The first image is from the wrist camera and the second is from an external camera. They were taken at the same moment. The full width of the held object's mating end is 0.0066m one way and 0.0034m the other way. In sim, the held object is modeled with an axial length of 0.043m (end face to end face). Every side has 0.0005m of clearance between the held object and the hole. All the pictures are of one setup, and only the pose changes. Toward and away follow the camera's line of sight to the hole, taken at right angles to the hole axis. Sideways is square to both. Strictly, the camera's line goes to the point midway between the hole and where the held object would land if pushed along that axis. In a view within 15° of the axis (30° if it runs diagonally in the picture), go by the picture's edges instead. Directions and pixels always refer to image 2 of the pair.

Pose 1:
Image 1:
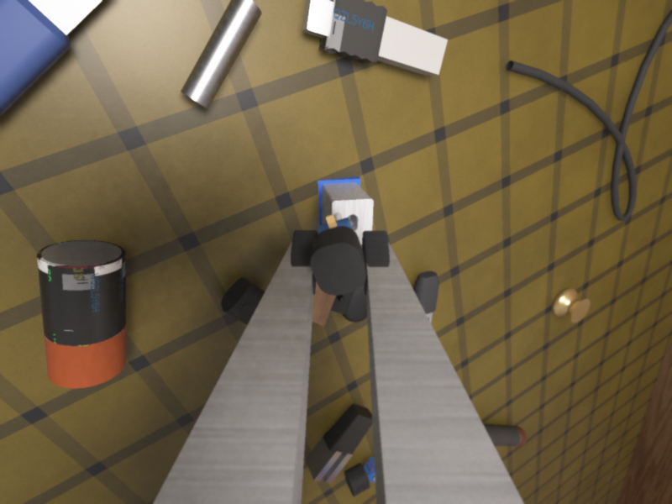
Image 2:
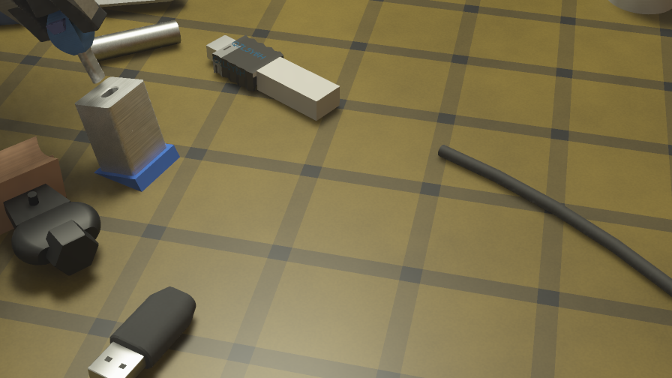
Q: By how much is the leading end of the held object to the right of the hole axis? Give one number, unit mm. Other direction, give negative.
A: -1.8
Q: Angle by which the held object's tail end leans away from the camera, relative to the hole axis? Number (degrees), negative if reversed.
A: +8.3
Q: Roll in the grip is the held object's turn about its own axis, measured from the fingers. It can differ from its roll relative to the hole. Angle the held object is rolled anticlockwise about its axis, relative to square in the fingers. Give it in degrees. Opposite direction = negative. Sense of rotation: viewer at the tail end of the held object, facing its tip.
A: +17.8
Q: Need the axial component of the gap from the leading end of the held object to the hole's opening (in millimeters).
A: 2.8 mm

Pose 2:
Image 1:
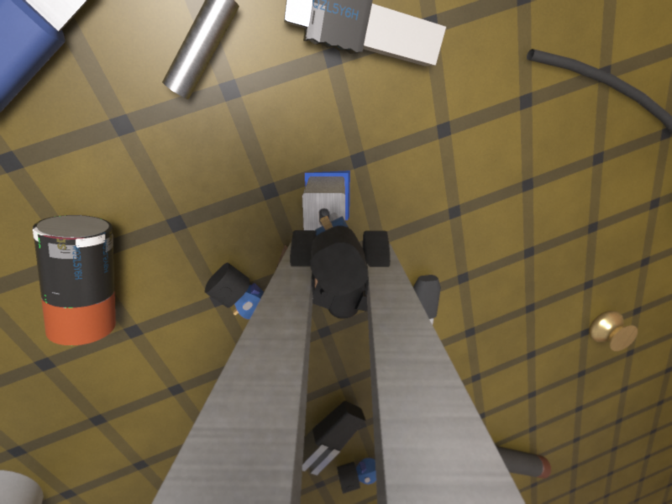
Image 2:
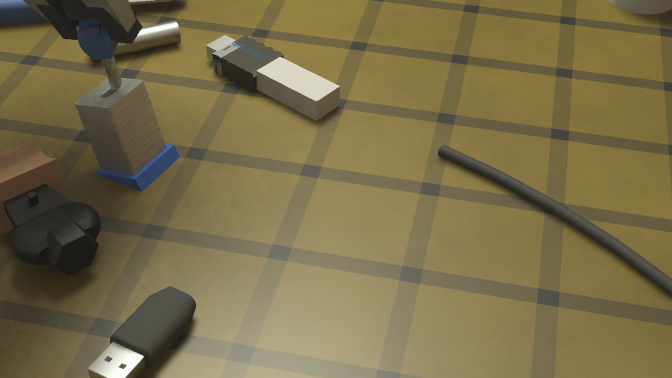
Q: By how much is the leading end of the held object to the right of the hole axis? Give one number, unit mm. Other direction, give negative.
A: +3.3
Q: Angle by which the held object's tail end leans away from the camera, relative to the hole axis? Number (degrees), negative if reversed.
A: -1.7
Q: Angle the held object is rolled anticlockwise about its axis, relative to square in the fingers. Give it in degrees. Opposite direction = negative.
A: +27.5
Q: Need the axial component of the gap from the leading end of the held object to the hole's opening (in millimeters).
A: 2.9 mm

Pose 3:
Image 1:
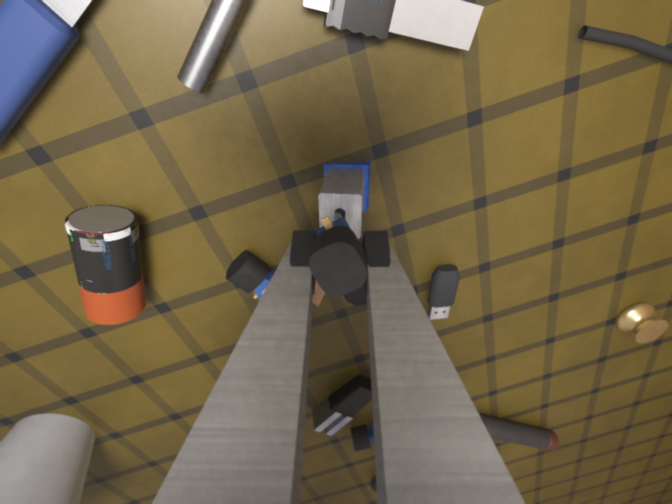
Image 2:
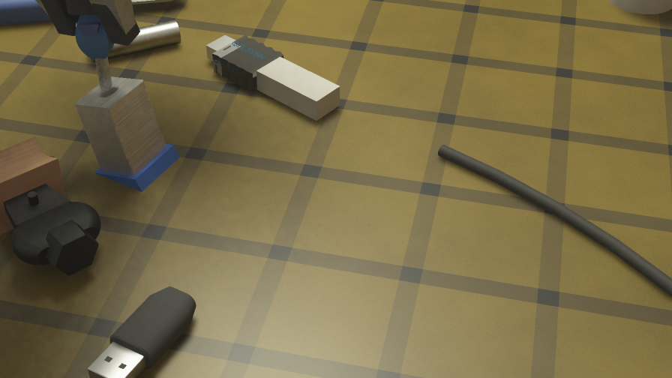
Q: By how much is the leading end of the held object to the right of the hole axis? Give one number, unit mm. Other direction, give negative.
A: -0.3
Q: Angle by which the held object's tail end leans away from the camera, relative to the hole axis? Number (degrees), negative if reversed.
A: +1.4
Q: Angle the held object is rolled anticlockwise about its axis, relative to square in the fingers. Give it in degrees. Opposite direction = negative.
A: +27.6
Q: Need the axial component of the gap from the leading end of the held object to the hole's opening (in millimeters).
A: 1.9 mm

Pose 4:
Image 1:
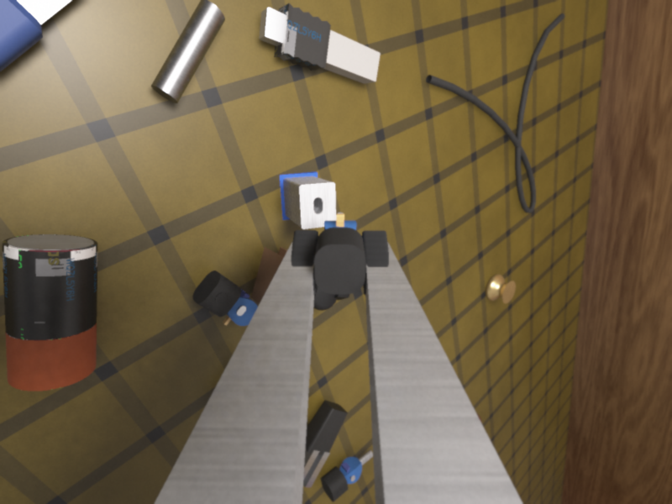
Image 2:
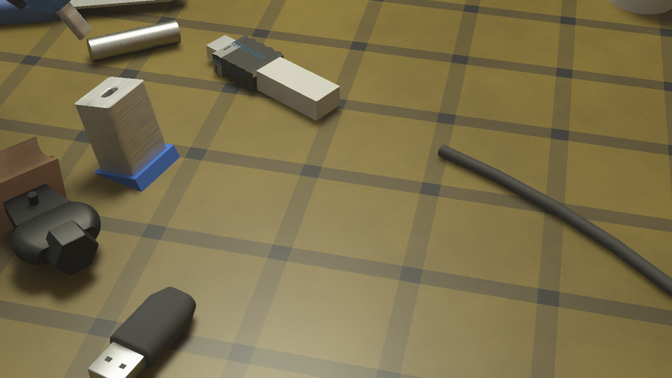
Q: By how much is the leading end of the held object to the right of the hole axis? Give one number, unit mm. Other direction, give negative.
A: -0.6
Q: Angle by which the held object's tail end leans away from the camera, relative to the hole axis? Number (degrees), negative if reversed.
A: +13.9
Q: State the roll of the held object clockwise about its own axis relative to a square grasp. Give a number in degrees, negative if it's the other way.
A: 0.0
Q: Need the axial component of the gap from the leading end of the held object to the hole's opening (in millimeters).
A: 23.6 mm

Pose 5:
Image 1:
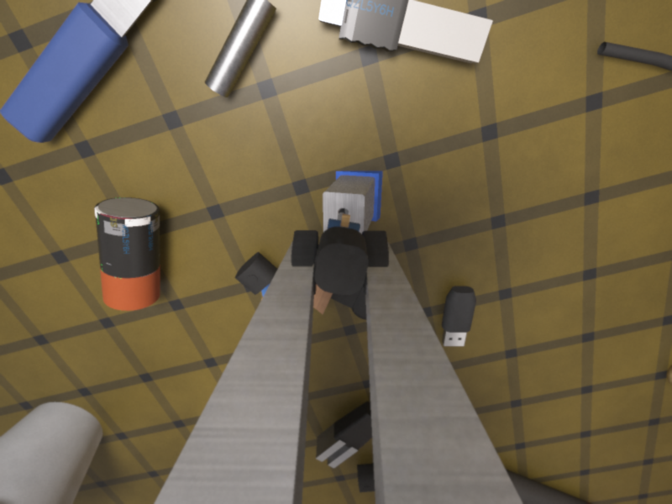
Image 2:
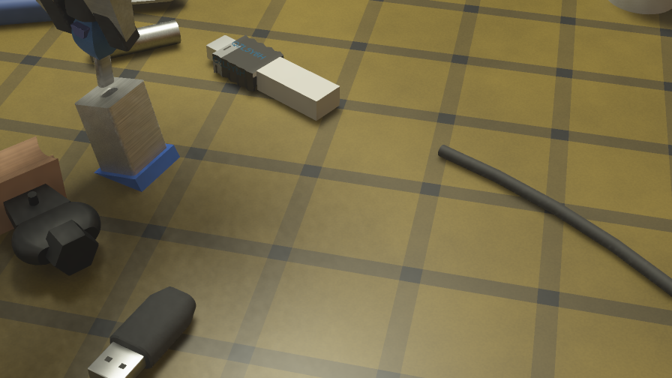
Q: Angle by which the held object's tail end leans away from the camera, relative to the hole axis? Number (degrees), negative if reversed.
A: -9.6
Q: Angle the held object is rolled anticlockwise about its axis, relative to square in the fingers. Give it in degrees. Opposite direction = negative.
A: -9.6
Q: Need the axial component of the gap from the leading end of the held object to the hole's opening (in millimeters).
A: 3.4 mm
